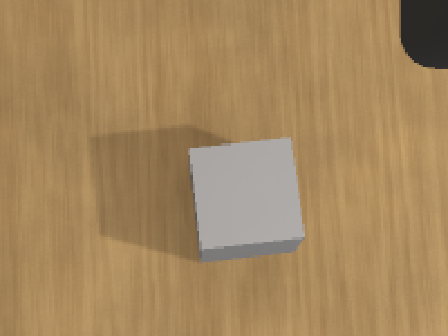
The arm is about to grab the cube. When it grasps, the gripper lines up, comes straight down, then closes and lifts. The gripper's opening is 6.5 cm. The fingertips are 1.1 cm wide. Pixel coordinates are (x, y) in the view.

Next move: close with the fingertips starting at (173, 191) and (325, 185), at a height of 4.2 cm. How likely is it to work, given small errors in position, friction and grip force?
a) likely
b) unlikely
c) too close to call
c
